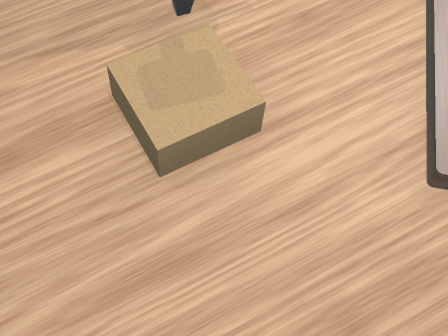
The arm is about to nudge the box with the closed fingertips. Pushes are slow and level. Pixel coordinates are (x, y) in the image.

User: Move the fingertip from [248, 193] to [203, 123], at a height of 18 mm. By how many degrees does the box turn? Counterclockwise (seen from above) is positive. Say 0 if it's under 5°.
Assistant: 0
